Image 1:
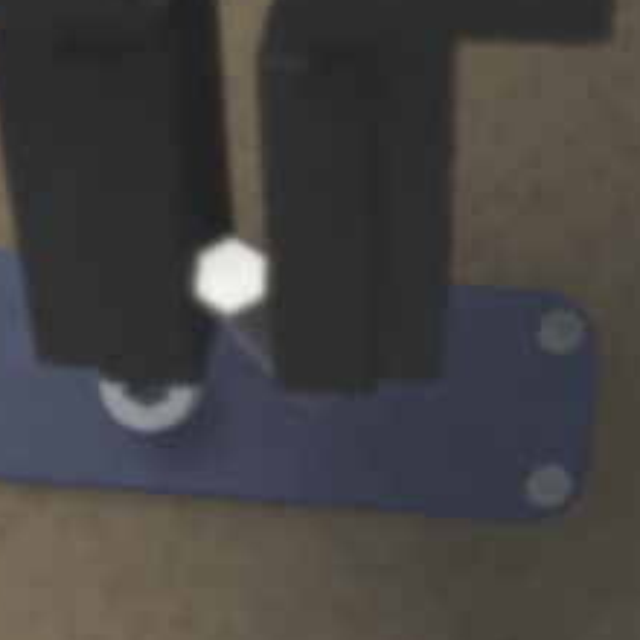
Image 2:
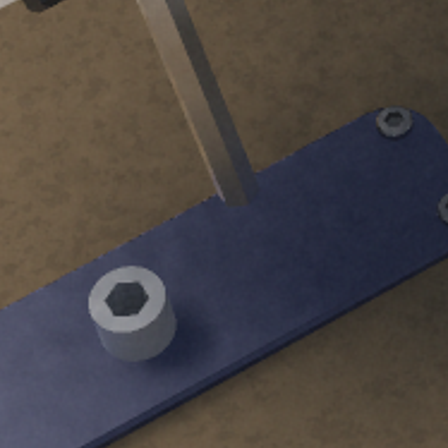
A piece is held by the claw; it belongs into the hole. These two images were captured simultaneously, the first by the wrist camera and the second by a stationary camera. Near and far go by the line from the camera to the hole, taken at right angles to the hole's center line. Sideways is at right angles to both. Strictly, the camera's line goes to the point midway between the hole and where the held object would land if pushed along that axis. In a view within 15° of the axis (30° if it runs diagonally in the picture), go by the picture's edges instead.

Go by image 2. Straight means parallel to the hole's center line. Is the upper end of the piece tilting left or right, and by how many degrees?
Left, 3 degrees
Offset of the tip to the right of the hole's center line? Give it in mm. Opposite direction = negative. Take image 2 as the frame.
21.9
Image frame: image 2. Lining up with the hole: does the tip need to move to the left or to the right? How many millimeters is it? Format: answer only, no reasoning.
21.9 mm left
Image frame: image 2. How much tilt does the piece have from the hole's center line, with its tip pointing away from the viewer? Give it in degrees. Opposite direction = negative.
-7
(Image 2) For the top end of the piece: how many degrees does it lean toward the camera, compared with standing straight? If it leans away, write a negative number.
-7°
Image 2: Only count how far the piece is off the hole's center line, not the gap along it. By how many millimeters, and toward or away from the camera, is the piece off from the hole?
6.0 mm away from the camera.
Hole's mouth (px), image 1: [147, 383]
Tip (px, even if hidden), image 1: [317, 385]
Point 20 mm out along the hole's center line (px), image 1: [116, 384]
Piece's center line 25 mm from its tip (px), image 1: [294, 357]
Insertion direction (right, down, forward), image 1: [0.04, -0.05, 1.00]
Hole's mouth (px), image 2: [127, 299]
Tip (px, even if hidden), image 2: [239, 193]
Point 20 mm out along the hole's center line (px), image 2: [101, 231]
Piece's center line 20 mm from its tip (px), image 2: [207, 113]
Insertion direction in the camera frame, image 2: [0.03, 0.56, 0.83]
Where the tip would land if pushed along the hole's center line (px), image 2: [249, 223]
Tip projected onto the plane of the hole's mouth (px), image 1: [322, 384]
